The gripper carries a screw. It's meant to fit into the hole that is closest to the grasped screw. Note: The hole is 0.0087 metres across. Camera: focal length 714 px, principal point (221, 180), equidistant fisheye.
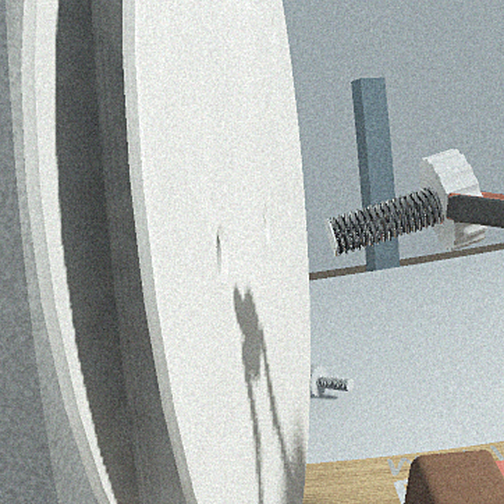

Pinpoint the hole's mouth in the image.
(222, 254)

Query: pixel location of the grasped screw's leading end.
(330, 238)

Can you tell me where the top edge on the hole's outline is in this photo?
(221, 232)

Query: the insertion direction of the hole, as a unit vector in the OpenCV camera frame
[-0.98, 0.08, 0.19]

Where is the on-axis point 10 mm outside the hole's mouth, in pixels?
(273, 250)

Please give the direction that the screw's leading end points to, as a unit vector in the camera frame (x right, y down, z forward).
[-0.96, 0.28, 0.02]

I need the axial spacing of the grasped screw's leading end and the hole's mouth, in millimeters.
21.2 mm

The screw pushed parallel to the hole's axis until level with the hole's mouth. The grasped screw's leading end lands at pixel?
(222, 245)

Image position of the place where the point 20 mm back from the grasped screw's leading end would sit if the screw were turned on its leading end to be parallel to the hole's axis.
(433, 230)

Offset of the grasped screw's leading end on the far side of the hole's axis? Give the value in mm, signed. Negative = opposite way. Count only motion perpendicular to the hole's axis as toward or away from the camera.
0.4

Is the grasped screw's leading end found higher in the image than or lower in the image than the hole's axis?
Higher

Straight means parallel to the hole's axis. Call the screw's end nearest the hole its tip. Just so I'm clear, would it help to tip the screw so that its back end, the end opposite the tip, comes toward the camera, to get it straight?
Yes

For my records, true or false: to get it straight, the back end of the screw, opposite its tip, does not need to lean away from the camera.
True

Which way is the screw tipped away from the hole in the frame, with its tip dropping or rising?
dropping

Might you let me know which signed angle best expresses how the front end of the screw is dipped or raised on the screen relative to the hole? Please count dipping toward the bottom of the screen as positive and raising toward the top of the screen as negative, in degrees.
+13°
